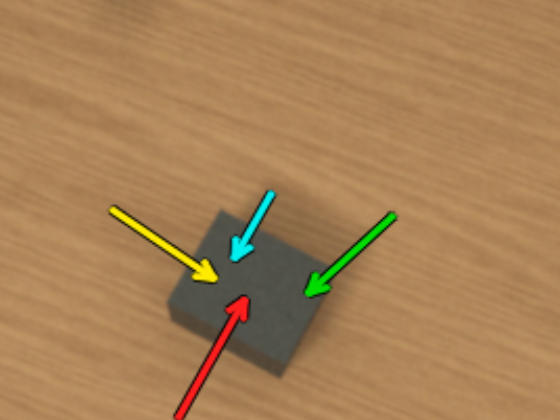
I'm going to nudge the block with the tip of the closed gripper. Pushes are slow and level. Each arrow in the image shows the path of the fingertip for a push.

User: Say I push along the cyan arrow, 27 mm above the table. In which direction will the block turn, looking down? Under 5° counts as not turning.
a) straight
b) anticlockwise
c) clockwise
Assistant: b
